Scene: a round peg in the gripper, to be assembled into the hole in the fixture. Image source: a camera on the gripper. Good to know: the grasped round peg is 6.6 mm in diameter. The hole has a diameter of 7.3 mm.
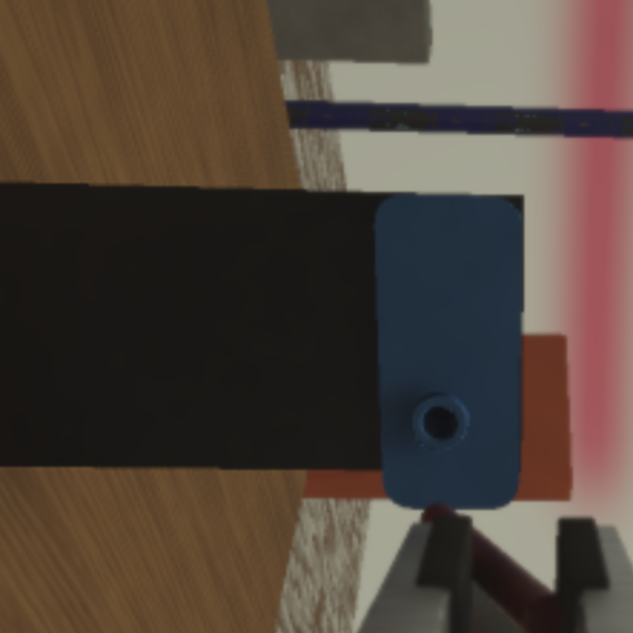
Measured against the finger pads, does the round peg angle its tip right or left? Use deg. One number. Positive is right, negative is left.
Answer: -21
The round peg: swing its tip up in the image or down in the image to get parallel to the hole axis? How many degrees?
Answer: 1° up
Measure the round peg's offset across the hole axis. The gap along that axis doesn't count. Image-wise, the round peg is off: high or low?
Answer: Low
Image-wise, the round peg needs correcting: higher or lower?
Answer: Higher
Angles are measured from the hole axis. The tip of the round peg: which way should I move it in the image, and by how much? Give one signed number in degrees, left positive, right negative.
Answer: -22°
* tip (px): (437, 520)
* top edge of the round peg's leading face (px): (436, 502)
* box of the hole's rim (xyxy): [422, 407, 455, 439]
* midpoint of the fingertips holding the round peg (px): (514, 564)
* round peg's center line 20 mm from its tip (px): (473, 553)
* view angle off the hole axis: 13°
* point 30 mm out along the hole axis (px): (425, 457)
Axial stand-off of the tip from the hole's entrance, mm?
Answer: Unclear when looking along the axis: roughly 29 to 51 mm. A side view would help.
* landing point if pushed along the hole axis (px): (454, 455)
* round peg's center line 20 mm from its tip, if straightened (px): (426, 560)
